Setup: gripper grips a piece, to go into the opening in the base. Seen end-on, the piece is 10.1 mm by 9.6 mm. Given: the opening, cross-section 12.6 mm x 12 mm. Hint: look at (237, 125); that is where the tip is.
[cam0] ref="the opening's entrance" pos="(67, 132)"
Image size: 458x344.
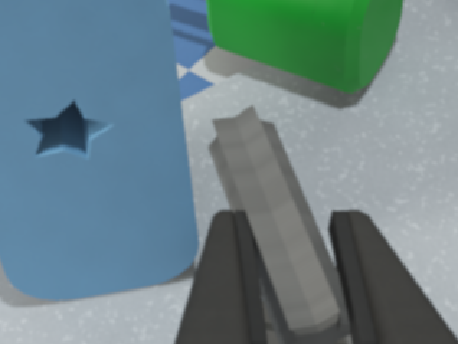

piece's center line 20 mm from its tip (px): (283, 243)
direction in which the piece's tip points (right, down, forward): [-0.22, -0.69, 0.69]
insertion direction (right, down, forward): [-0.11, -0.65, 0.75]
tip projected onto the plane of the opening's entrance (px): (231, 106)
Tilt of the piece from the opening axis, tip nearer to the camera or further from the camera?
nearer
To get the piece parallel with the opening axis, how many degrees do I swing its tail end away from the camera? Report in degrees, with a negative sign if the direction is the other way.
-5
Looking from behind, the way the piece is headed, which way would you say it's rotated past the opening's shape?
Clockwise.
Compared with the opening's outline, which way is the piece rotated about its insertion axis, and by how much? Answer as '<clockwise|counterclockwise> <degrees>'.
clockwise 8
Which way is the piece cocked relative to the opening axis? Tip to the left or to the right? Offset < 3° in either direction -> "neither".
left
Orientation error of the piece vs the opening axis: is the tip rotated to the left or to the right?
left
